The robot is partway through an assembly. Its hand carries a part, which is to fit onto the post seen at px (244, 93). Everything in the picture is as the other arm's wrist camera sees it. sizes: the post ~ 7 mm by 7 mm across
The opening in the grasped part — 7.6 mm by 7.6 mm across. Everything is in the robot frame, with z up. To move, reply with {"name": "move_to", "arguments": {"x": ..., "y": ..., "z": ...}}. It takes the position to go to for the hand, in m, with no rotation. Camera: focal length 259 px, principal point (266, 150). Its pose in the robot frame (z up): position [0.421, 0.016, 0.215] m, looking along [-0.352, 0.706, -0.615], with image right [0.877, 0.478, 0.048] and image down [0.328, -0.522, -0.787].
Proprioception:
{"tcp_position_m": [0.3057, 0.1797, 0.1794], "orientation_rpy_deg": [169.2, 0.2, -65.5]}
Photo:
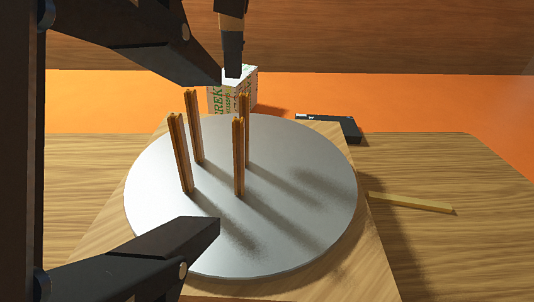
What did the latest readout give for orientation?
[169.2, 0.2, -65.5]
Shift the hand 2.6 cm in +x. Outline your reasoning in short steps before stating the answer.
Now at [0.3057, 0.1797, 0.1794]
Move by [0.0260, 0.0000, 0.0000]
x: 0.3057 + 0.0260 = 0.3317
y: 0.1797 + 0.0000 = 0.1797
z: 0.1794 + 0.0000 = 0.1794
So: {"name": "move_to", "arguments": {"x": 0.3317, "y": 0.1797, "z": 0.1794}}
